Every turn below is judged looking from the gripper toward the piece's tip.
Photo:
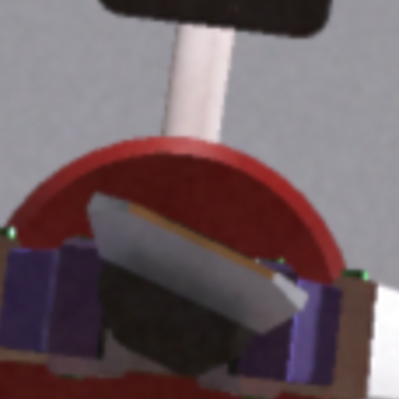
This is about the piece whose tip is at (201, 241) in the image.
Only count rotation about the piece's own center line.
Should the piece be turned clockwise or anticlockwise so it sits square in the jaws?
Clockwise
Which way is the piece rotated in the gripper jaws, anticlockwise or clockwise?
Anticlockwise
